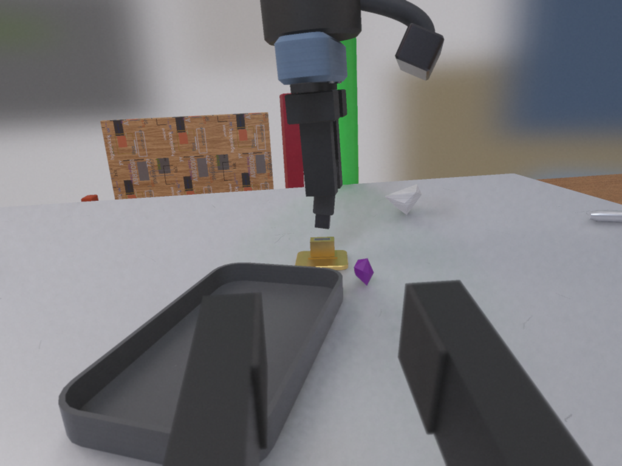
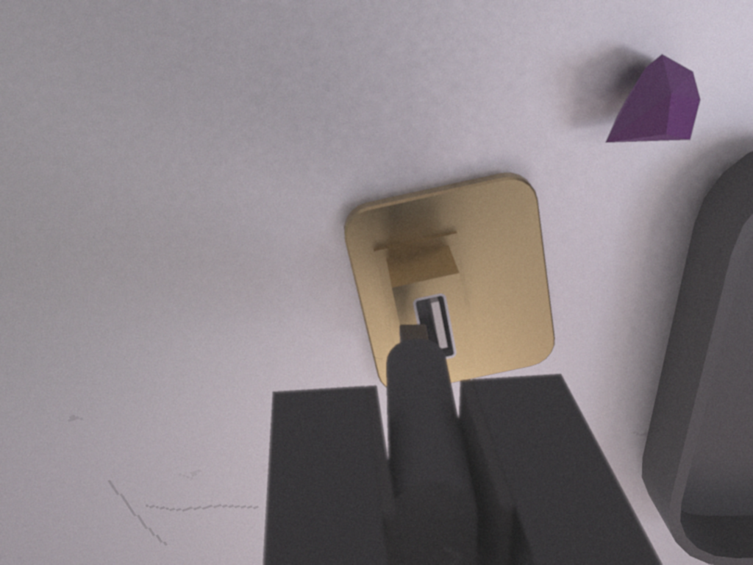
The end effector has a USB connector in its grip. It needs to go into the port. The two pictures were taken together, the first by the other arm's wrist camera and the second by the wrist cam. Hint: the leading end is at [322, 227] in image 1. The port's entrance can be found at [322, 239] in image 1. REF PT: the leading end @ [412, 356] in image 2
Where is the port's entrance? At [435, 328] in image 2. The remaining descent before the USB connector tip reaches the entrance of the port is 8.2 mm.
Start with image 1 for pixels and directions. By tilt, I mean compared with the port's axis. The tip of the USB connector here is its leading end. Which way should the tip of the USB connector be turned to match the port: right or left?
Right
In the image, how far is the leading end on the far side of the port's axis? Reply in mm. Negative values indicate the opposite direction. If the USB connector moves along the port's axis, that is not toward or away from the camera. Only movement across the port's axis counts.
5.0
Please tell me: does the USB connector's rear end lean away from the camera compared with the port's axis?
Yes
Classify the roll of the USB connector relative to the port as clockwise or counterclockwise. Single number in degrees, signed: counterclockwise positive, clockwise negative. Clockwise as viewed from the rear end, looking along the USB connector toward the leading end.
-11
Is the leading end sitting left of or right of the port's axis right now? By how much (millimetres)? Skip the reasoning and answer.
Right, 0.3 mm
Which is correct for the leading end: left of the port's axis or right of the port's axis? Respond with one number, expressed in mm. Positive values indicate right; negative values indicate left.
0.3
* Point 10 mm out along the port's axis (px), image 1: [321, 227]
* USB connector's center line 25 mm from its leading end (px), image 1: [324, 197]
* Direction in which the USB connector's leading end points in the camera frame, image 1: [-0.07, 0.96, 0.26]
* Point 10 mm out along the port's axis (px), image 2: [442, 356]
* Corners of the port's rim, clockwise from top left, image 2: [414, 301], [443, 294], [454, 355], [427, 360]
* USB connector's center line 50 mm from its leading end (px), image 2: [433, 544]
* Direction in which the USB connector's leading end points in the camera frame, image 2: [0.00, -0.33, 0.94]
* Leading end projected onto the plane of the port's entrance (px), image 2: [408, 333]
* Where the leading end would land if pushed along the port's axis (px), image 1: [322, 237]
